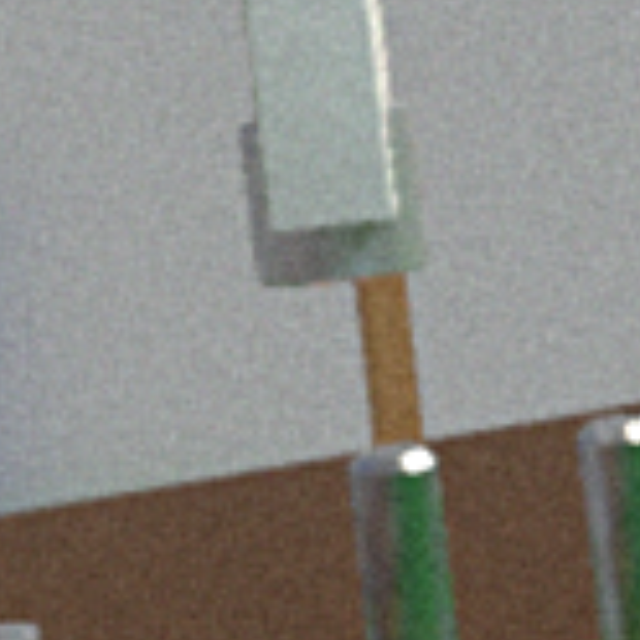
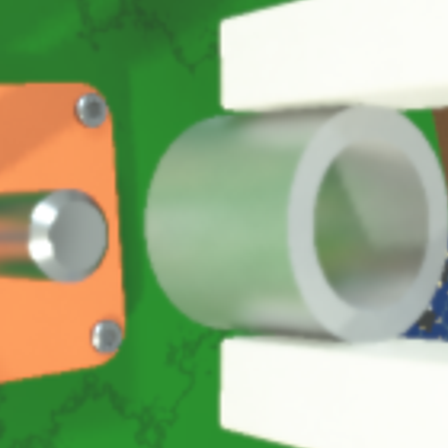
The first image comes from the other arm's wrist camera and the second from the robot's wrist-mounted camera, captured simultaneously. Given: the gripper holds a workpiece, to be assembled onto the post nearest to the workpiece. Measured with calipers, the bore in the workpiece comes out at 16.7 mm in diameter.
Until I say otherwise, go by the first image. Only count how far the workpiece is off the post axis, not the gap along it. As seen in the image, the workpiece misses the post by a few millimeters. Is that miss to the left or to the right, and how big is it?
To the left, 3.5 mm

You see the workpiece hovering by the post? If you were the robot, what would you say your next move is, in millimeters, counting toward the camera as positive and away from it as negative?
-1.5 mm

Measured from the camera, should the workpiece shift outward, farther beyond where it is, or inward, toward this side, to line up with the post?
Outward

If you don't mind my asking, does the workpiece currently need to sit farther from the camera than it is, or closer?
farther
